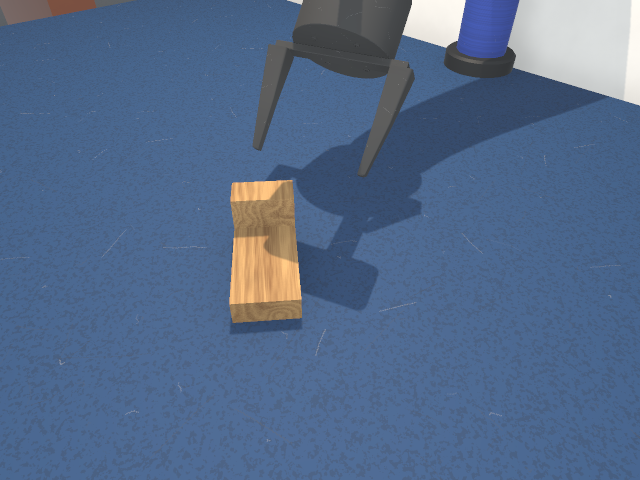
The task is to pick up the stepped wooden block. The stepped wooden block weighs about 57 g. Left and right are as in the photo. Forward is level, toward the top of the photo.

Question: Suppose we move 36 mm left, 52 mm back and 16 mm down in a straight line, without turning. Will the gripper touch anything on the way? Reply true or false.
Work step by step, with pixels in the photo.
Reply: Path of the gripper's tip: [306, 162] to [255, 220]
Height above the table: 40 mm to 24 mm
Nothing is in the way.
Answer: false
